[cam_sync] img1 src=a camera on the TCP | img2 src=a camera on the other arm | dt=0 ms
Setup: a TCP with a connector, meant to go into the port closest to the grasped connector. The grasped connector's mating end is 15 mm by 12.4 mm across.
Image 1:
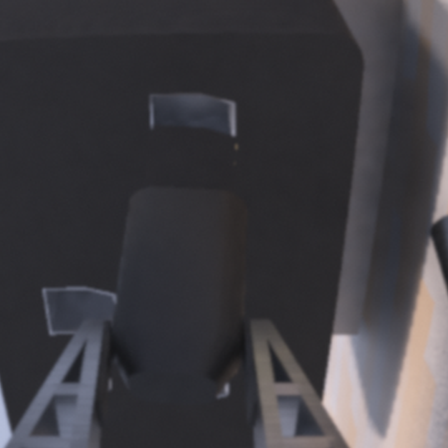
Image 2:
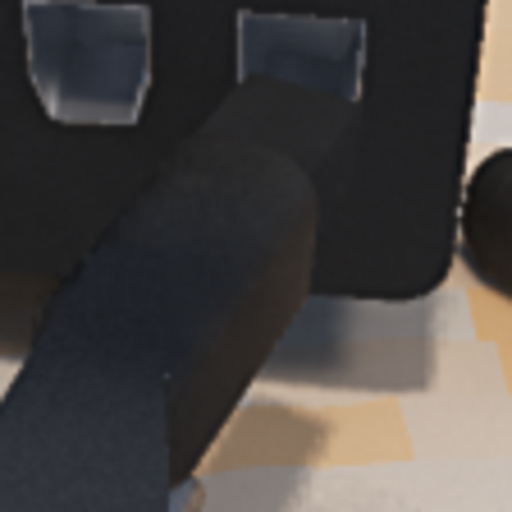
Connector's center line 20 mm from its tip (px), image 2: [222, 251]
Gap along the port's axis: 12 mm
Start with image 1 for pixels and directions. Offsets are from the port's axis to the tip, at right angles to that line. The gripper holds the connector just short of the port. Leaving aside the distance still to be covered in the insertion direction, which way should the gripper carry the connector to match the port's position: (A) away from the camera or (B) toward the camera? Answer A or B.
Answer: A
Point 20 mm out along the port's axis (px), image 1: [194, 177]
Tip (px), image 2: [301, 146]
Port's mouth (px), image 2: [298, 78]
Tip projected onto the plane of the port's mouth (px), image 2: [309, 79]
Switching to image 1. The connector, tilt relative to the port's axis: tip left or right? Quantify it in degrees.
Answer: Right, 5.3°
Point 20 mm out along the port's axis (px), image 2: [284, 194]
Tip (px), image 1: [194, 149]
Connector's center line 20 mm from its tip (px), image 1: [186, 236]
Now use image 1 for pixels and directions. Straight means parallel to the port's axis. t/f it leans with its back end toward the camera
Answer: false
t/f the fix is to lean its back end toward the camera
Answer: true
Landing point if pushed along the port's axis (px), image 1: [193, 120]
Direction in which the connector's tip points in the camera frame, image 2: [0.40, -0.61, 0.68]
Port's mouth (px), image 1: [192, 125]
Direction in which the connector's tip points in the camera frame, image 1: [0.08, -0.83, 0.55]
